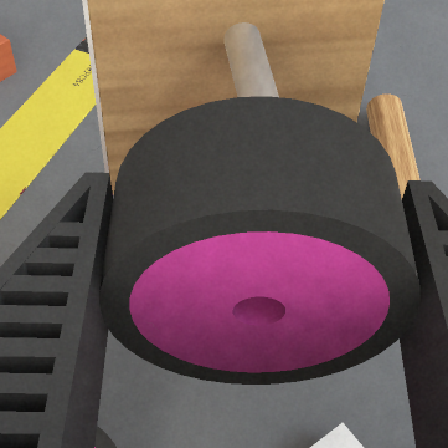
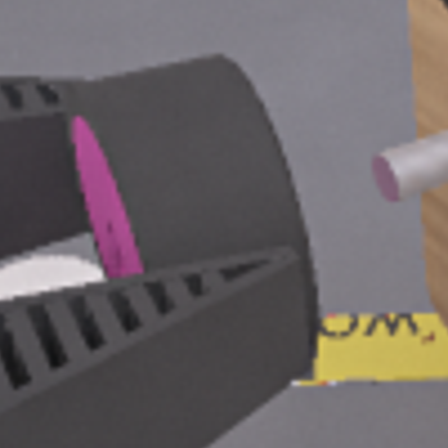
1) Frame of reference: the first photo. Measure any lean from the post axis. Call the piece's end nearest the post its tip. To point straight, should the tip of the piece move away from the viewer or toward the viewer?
toward
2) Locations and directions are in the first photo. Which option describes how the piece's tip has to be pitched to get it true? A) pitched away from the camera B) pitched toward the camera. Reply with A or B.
B
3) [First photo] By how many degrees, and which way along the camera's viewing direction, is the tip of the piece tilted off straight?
2° away from the camera
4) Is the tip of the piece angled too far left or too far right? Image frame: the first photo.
Too far right
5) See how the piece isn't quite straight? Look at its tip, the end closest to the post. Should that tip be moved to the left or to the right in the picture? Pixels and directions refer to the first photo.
Left
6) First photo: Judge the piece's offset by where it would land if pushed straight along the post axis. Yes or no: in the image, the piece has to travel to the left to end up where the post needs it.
No
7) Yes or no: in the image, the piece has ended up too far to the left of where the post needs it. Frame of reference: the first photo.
Yes
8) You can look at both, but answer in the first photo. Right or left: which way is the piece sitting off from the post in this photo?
left
